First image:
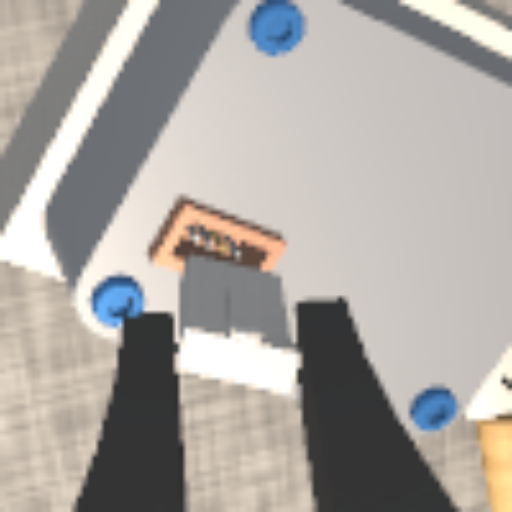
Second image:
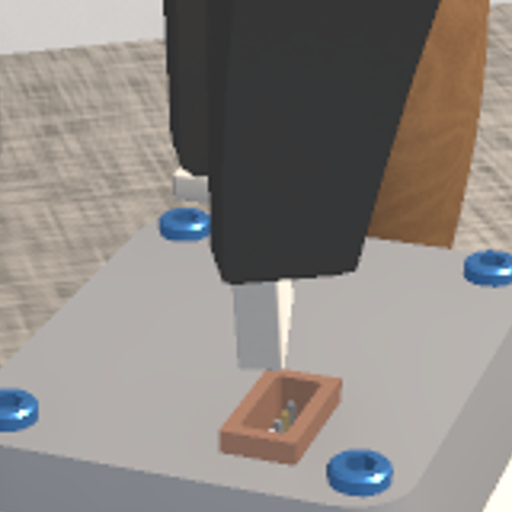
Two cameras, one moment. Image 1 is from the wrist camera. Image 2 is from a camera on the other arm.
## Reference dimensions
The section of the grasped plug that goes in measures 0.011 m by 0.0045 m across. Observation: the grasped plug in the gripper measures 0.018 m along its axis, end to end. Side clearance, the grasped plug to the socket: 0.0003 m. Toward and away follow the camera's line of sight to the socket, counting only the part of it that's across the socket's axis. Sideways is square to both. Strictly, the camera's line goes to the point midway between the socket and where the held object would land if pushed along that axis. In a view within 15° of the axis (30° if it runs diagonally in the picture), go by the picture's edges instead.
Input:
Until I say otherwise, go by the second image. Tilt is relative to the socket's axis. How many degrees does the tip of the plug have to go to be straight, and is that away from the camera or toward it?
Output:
15°, toward the camera

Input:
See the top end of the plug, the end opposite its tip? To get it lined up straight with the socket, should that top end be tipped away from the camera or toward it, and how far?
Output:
Away from the camera, 15 degrees.

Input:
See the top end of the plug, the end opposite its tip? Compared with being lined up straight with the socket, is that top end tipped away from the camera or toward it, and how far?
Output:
Toward the camera, 15 degrees.

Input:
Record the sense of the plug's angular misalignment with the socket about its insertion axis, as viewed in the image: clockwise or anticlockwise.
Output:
anticlockwise

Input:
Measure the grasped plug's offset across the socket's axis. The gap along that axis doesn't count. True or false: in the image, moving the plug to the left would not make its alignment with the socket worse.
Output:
False

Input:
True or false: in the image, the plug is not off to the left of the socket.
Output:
False

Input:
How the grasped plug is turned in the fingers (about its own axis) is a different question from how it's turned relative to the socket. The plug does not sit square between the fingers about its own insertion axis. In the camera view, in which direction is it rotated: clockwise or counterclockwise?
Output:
Clockwise

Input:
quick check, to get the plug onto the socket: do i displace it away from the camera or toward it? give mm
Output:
away from the camera, 2.0 mm
